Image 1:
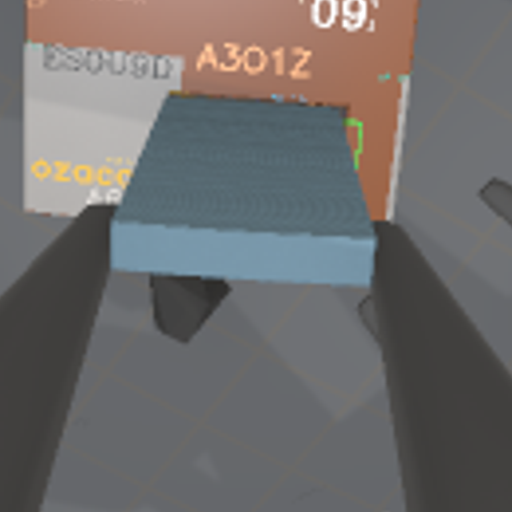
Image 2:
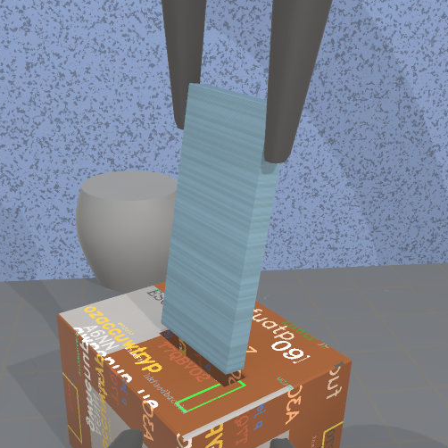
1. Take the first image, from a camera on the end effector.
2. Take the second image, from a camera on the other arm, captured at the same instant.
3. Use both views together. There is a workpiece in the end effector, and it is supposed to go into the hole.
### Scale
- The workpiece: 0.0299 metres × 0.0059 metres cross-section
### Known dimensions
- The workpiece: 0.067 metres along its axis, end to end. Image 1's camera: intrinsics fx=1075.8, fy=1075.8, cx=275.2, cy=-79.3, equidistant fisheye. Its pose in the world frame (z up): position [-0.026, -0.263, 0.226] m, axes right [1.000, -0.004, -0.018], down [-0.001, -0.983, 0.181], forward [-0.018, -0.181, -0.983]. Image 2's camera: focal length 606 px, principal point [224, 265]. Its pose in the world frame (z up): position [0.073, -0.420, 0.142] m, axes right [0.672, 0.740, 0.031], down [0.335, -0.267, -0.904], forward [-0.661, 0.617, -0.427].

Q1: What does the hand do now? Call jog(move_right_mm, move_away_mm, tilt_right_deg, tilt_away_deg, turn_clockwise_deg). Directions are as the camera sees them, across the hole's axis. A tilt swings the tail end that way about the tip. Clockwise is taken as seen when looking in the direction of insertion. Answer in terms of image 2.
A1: jog(0.1, -1.1, -7, -4, 1)
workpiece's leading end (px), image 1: [251, 118]
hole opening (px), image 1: [256, 119]
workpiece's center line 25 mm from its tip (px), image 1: [248, 157]
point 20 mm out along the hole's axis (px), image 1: [252, 164]
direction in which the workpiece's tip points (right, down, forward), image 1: [-0.01, -0.05, 1.00]
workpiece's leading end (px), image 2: [199, 345]
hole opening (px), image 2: [200, 352]
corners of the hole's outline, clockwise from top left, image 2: [158, 331], [179, 324], [246, 376], [224, 385]
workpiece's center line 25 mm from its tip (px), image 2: [212, 260]
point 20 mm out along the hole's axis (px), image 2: [201, 287]
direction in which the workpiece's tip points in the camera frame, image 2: [-0.14, 0.92, 0.36]
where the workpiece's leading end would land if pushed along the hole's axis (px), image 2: [199, 350]
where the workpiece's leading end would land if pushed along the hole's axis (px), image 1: [251, 115]
